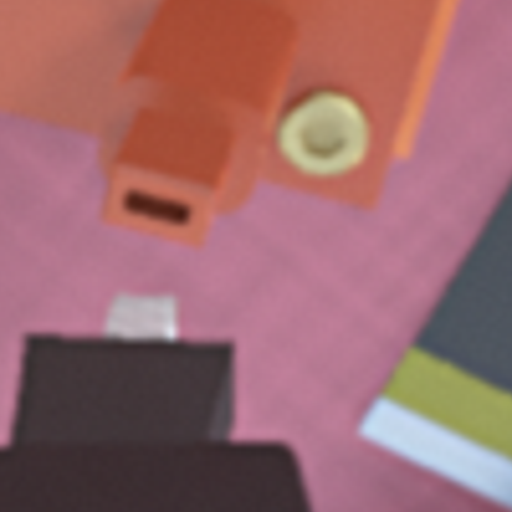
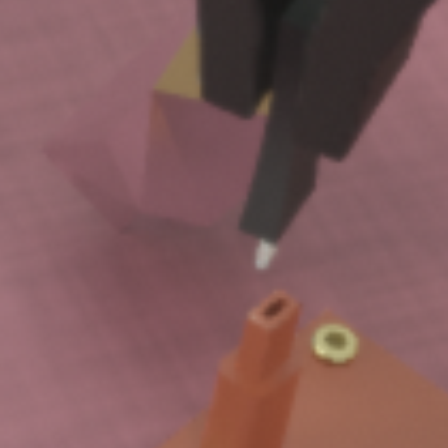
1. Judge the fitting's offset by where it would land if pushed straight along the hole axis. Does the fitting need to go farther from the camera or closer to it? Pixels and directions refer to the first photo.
Closer to the camera, by 2.2 mm.
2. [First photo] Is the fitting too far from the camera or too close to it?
Too far from the camera, by 2.2 mm.
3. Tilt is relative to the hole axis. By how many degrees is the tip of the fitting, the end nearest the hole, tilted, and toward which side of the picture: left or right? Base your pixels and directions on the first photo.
3.5° to the left
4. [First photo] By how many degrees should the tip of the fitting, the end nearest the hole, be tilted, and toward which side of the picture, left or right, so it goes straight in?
3.5° to the right
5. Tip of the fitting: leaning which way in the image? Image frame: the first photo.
Left
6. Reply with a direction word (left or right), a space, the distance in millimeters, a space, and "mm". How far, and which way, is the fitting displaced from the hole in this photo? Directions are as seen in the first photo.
right 1.5 mm
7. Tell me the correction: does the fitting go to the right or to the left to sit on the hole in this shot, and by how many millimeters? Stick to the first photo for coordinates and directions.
To the left, 1.5 millimeters
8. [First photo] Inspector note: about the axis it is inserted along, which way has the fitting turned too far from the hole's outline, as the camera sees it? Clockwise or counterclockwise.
counterclockwise
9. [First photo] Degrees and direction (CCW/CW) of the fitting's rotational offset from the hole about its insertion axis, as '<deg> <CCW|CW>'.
12.9 CCW
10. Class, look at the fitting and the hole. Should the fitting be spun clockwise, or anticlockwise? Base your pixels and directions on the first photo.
clockwise
